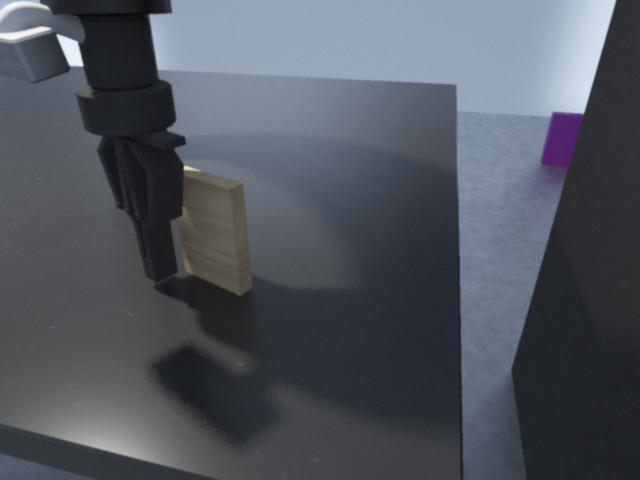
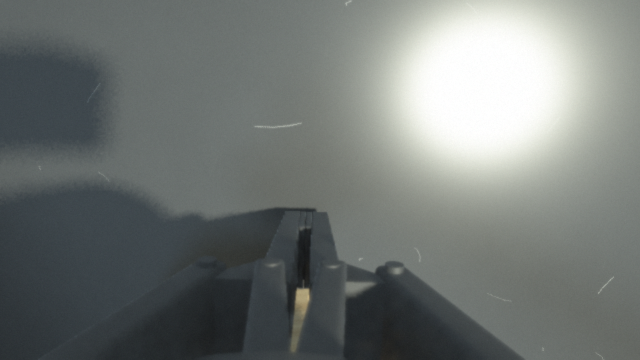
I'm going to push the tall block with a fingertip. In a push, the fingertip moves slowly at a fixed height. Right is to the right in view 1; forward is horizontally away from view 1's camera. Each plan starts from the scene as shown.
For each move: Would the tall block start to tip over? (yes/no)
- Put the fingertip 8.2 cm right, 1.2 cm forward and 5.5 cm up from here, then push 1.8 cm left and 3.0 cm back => yes
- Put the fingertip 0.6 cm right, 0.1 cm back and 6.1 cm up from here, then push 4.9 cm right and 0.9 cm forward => yes
